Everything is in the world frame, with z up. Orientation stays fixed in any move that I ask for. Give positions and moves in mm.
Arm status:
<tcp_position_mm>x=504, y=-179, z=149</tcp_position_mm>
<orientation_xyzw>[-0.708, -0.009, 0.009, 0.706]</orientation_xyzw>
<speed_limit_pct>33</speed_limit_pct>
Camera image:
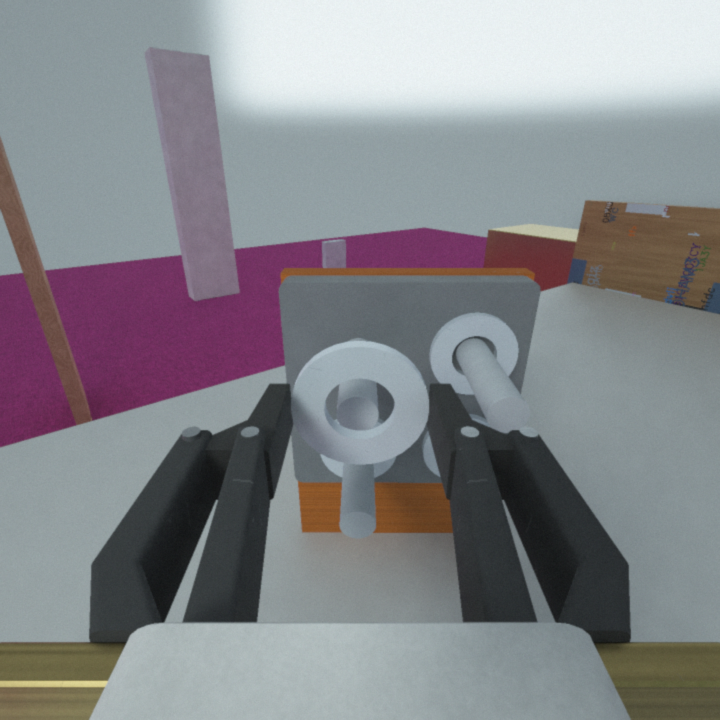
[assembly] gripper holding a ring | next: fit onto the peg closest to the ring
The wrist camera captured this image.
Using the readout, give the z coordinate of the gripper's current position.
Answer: 149
